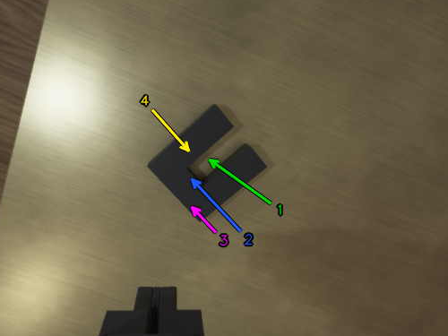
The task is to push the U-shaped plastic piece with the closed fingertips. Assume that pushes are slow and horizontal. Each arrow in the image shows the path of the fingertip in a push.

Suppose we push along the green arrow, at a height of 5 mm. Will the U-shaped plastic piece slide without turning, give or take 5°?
No
